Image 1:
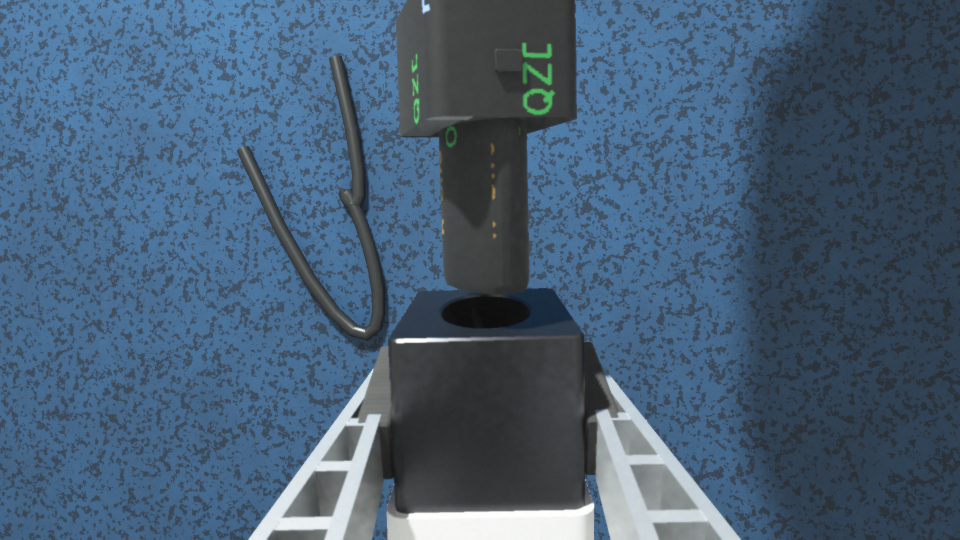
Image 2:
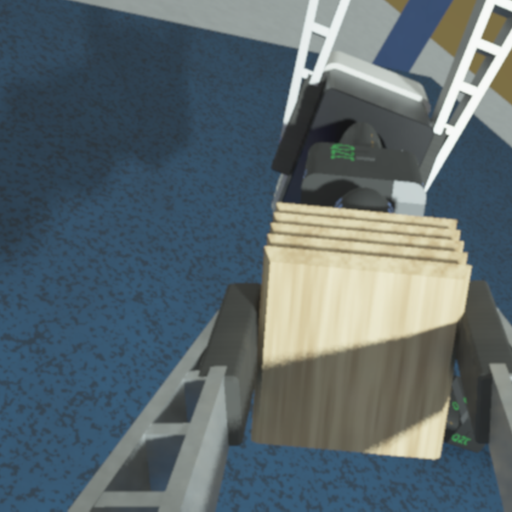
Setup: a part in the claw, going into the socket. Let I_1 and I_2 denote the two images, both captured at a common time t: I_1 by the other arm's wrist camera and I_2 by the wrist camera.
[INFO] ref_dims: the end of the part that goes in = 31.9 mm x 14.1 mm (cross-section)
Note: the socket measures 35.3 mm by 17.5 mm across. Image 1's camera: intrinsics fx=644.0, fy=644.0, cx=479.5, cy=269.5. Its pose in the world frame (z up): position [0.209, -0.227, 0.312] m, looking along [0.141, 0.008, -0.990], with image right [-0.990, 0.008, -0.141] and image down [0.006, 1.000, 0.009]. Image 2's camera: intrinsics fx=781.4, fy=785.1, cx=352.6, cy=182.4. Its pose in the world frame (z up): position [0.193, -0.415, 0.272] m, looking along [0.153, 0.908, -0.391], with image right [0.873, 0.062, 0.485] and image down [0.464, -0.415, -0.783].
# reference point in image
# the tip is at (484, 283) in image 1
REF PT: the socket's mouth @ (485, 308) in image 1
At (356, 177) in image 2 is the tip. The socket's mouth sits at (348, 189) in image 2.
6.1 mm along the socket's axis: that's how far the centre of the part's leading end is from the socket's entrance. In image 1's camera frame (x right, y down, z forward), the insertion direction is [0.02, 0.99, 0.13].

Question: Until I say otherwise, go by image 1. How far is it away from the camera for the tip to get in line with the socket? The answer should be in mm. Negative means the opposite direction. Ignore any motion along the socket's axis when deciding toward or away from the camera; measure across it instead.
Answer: 5.9
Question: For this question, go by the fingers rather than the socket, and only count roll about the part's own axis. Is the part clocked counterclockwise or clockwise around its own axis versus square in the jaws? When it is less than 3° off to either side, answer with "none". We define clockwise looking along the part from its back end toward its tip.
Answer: Clockwise
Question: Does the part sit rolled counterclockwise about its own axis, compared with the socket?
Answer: Yes
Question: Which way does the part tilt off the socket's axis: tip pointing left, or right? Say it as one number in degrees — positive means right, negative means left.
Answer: 0
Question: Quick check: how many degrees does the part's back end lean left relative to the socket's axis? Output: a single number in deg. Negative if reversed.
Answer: 0
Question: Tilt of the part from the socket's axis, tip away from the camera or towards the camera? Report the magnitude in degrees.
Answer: Towards, 1°
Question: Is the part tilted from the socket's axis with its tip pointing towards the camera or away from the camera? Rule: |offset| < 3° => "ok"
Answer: ok
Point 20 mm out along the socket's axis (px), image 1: (483, 208)
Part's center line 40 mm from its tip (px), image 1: (478, 65)
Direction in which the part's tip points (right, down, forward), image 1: [0.03, 0.99, 0.11]
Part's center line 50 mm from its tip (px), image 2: (356, 255)
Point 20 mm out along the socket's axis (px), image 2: (347, 215)
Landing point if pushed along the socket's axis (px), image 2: (356, 170)
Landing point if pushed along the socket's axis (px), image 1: (485, 314)
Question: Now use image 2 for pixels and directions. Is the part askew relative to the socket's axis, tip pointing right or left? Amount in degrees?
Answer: 0°
